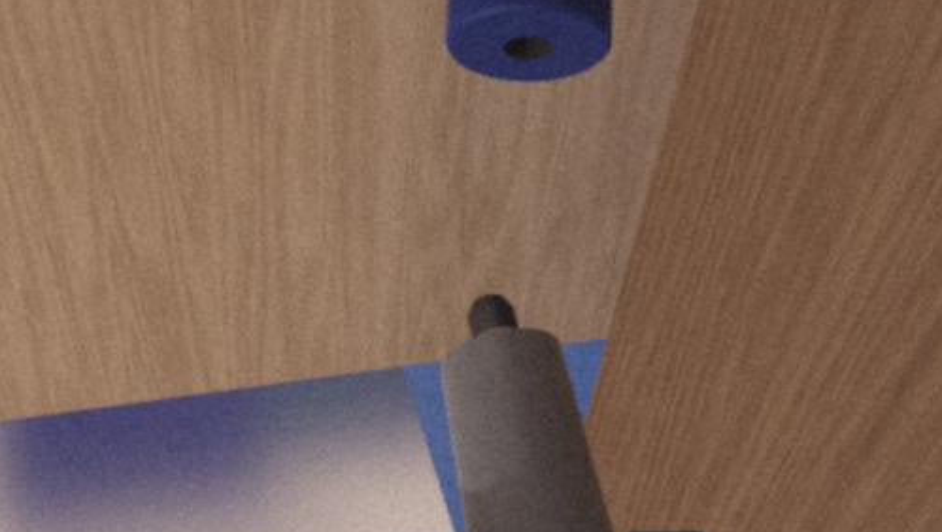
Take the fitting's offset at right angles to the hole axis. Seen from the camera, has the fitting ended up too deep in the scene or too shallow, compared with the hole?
Too shallow
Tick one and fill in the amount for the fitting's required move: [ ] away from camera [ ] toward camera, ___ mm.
Away from camera, 1.0 mm
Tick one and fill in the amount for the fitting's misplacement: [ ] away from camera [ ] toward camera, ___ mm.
Toward camera, 1.0 mm
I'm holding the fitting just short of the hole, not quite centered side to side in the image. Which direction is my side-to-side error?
Leftward.
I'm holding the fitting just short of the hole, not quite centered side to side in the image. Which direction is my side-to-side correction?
Rightward.
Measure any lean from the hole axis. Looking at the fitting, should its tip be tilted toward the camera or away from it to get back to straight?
toward
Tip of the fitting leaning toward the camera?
No
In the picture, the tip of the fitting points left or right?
left
